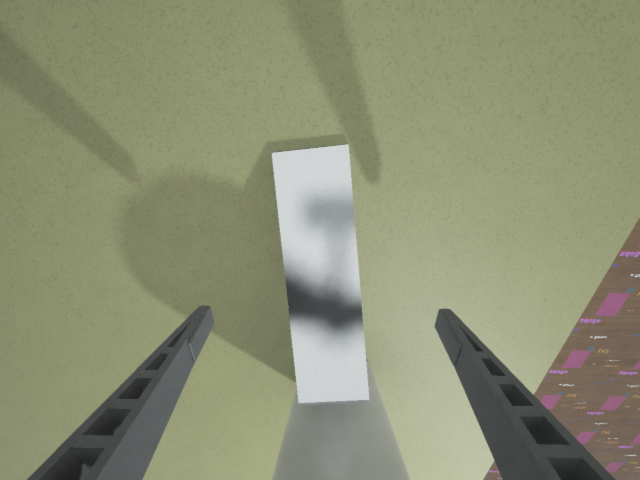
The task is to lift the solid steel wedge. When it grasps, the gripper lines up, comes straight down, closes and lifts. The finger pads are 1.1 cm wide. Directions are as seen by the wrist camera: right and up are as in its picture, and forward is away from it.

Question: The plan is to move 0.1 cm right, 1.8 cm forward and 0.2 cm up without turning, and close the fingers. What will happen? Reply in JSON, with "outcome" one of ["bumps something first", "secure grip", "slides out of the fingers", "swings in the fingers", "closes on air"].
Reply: {"outcome": "secure grip"}

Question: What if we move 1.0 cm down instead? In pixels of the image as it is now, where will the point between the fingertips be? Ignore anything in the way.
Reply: (323, 338)

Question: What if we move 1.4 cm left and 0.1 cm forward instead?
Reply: (293, 315)
